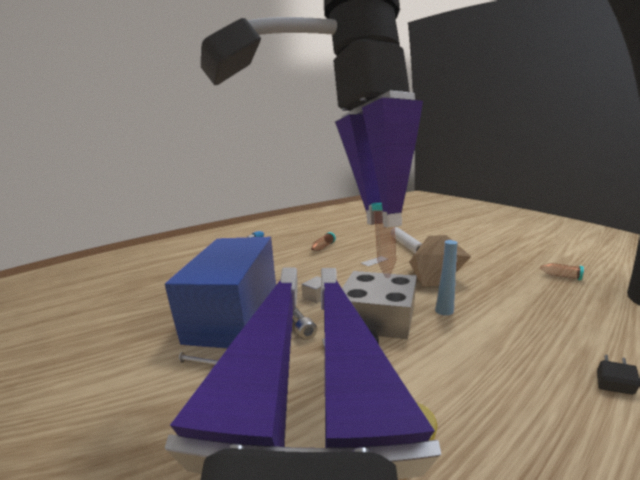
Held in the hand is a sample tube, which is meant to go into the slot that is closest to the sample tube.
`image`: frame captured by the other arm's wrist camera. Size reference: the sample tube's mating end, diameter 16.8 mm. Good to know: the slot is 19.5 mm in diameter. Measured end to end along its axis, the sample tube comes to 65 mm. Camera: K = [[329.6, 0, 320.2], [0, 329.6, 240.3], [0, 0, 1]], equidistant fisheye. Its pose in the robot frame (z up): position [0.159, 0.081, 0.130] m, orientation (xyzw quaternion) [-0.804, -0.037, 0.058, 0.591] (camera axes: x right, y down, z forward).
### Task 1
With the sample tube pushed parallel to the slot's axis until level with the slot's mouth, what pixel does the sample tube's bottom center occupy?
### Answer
(386, 299)
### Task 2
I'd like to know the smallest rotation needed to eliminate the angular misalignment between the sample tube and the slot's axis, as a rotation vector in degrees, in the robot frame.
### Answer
[7, 3, 0]
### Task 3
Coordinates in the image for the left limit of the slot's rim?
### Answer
(385, 296)
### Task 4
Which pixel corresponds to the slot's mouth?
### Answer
(395, 296)
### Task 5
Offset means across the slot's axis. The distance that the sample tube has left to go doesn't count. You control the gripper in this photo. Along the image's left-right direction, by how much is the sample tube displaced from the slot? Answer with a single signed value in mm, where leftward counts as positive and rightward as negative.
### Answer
+8.1 mm
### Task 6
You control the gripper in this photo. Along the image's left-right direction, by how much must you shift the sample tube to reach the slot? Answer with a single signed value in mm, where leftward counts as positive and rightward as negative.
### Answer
-8.1 mm
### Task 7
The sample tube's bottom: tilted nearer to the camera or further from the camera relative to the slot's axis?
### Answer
Nearer
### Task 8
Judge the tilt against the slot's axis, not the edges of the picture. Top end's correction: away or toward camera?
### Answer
toward
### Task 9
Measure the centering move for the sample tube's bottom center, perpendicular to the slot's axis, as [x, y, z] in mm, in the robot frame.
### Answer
[8.6, 5.3, 0.0]
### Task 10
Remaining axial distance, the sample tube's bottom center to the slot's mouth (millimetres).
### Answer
21.8 mm
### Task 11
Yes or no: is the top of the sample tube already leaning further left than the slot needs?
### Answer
yes
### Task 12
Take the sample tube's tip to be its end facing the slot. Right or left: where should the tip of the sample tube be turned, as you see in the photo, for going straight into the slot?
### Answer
left
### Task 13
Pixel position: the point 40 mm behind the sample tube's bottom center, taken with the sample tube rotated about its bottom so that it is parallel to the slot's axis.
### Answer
(388, 233)
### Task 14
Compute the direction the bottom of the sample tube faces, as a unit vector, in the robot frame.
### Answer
[0.06, -0.13, -0.99]
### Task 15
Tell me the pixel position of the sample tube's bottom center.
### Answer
(387, 277)
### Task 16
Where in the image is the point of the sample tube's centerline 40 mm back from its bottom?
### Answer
(385, 232)
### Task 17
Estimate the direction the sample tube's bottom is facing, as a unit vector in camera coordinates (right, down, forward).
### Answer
[0.09, 0.98, 0.16]
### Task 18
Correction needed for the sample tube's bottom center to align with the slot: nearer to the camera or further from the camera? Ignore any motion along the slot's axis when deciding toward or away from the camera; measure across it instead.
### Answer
Further
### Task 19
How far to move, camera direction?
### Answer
6.0 mm away from the camera.
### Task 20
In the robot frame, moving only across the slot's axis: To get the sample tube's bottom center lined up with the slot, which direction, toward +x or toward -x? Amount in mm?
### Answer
+x, 8.6 mm
